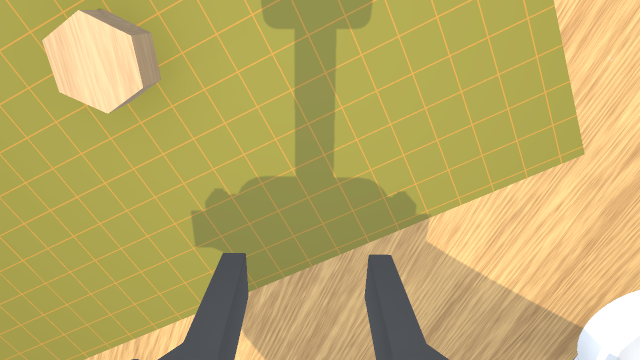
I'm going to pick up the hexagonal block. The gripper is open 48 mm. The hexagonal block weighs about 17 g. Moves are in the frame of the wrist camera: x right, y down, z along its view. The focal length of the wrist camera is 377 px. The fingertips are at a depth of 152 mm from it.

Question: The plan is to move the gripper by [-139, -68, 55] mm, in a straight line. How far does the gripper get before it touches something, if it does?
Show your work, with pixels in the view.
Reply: Path of the gripper's tip: [307, 276] to [58, 127]
Height above the table: 76 mm to -5 mm
After 155 mm, a finger hits the table at [109, 115].
Answer: About 155 mm
